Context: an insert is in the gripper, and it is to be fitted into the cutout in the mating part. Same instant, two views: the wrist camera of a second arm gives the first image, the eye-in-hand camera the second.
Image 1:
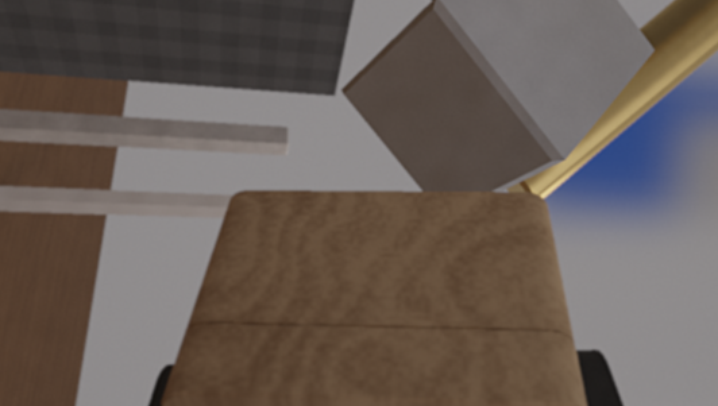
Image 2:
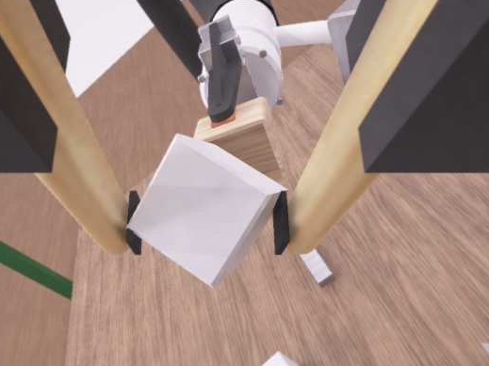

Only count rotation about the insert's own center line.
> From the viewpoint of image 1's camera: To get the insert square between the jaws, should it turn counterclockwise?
no
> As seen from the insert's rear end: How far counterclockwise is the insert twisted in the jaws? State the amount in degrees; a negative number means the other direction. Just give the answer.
-31
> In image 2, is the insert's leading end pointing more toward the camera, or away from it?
away
